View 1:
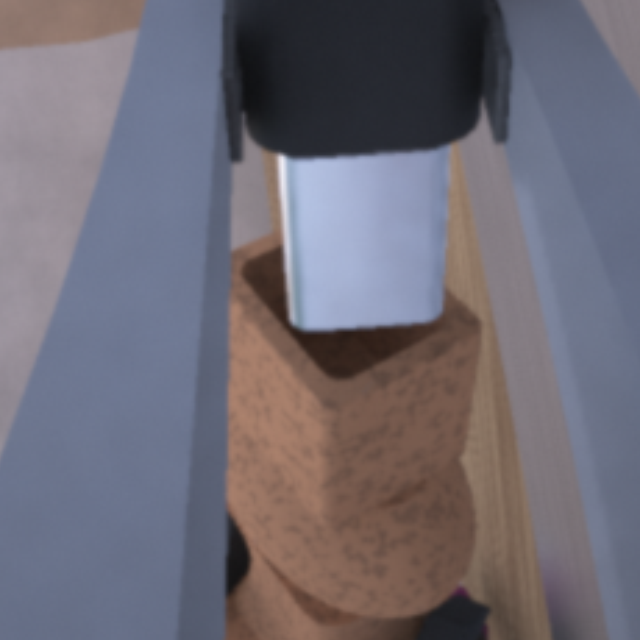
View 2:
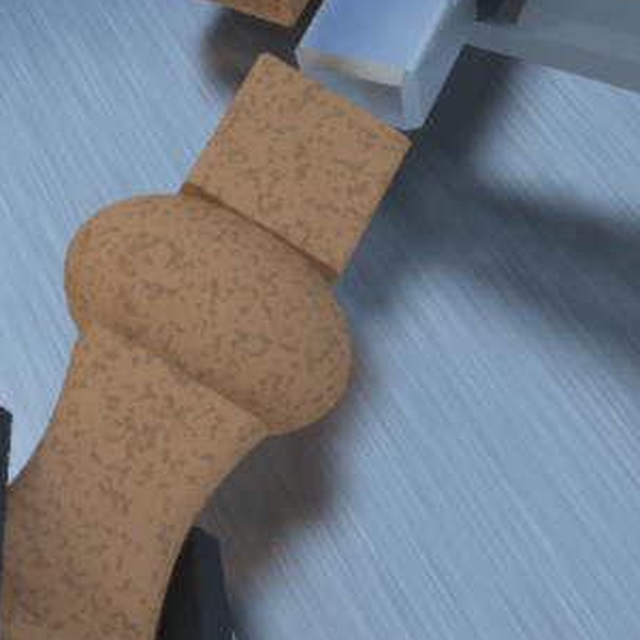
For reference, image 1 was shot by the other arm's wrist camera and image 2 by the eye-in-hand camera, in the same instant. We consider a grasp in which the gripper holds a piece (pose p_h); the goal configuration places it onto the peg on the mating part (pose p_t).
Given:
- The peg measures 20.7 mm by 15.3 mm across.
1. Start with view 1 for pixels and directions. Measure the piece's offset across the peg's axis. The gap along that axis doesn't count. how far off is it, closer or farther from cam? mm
farther, 2.7 mm

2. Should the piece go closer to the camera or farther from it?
Closer

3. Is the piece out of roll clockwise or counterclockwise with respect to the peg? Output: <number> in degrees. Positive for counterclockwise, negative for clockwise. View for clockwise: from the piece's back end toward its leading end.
-31

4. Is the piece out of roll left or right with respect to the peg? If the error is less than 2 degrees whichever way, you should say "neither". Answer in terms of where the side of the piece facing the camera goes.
right

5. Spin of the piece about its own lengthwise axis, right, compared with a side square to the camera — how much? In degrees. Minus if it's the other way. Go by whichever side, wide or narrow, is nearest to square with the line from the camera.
+34

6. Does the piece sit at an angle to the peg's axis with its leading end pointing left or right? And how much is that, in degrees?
1 degree right

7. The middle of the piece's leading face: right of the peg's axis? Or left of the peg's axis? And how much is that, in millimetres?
2.2 mm left

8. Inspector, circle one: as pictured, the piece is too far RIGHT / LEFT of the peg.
Left

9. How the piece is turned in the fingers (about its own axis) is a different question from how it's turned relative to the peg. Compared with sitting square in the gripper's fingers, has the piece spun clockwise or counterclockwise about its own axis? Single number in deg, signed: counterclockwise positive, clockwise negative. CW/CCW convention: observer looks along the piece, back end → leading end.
+25
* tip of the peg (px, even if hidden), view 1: (360, 266)
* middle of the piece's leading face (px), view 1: (341, 295)
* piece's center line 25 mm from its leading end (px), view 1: (339, 423)
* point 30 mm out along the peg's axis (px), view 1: (362, 429)
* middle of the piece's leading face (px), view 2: (315, 123)
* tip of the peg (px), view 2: (353, 97)
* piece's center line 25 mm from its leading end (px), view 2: (243, 250)
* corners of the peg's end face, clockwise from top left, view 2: (301, 64), (399, 87), (405, 130), (312, 107)
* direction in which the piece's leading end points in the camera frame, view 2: [0.49, -0.83, 0.26]
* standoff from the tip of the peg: 7.5 mm
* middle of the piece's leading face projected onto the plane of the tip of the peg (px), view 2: (336, 85)
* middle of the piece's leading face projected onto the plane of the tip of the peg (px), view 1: (339, 248)

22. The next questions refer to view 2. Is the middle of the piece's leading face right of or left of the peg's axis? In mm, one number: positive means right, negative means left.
-3.4

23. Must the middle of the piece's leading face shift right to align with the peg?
yes
